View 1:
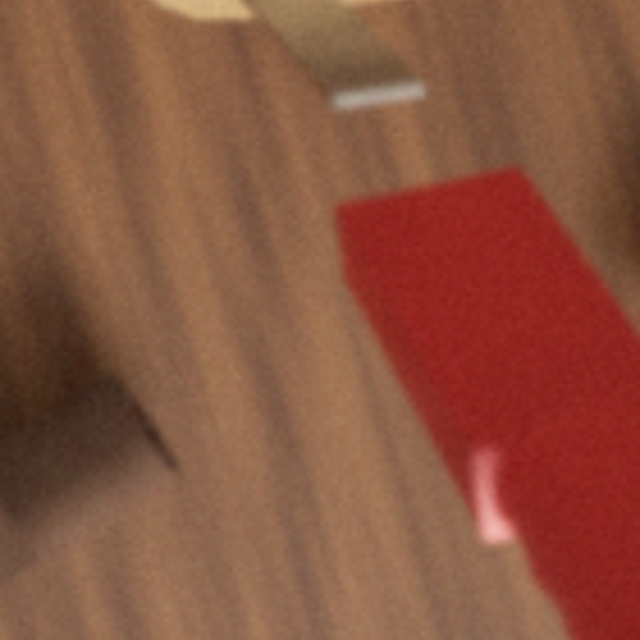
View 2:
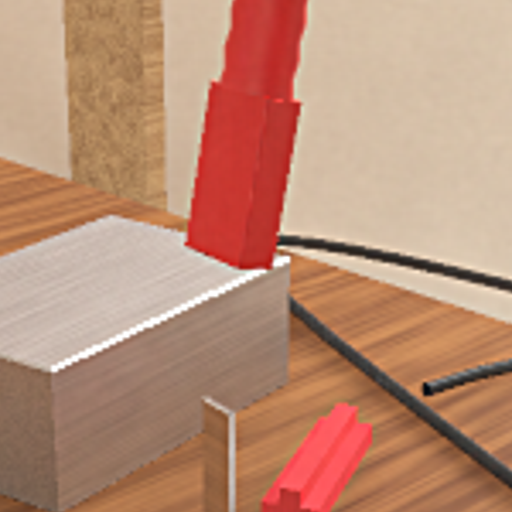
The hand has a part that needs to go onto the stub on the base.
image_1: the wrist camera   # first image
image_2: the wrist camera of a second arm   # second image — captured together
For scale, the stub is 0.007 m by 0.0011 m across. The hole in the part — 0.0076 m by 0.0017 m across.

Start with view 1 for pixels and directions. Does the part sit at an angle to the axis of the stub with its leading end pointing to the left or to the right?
left
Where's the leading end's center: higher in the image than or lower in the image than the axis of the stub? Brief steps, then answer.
Leading end at (431, 222), stub at (379, 96)
Gap along the axis ≈ 24.4 mm
Pushed straight on, it lands at (316, 87)
Its miss has a component of 9.5 px toward the top of the picture
Scale that way ≈ 12.64 px/mm
Offset = 9.5 / 12.64 = 0.8 mm
Answer: higher
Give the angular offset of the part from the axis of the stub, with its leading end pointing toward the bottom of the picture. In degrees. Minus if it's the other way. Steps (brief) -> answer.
Leading end at (431, 222)
20 mm back along its center line: (564, 435)
If it were straight, that would be at (558, 372)
The difference has a component of 66.8 px toward the bottom of the picture
At about 16.68 px/mm, that's 66.8 / 16.68 = 4.0 mm
Its tail end leans asin(4.0 / 20) = 12° that way, so its leading end points toward the top of the picture
Answer: -12
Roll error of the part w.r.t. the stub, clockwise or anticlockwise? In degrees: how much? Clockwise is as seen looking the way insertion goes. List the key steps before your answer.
Across its leading end, its midline runs from (337, 242) to (525, 202)
Matched to the stub, that would run from (336, 236) to (525, 209)
So it's rolled about 5° anticlockwise
Answer: anticlockwise, 5°
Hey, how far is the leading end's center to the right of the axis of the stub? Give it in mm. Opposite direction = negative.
-4.8
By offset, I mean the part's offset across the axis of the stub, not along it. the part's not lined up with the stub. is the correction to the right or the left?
to the right
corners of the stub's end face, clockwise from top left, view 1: (332, 96), (424, 83), (426, 97), (334, 110)
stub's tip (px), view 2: (218, 404)
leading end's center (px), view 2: (228, 258)
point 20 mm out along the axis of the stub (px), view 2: (218, 276)
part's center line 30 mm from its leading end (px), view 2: (264, 39)
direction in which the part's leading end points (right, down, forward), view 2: [-0.18, 0.92, 0.34]
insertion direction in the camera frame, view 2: [-0.03, 0.88, 0.47]
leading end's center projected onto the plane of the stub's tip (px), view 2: (228, 417)
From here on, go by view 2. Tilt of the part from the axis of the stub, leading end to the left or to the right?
left
